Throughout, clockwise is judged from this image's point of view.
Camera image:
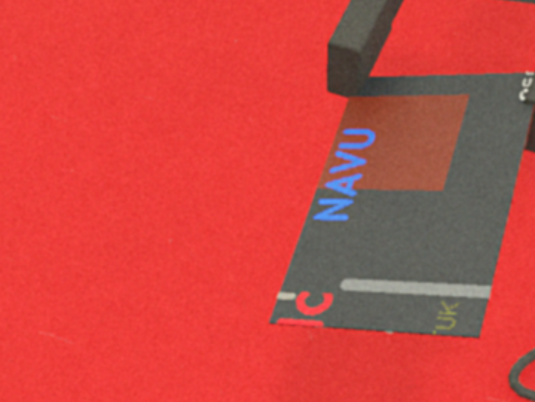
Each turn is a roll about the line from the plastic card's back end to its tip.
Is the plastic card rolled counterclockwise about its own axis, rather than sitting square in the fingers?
yes
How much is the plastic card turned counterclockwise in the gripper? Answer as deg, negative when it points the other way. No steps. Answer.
19
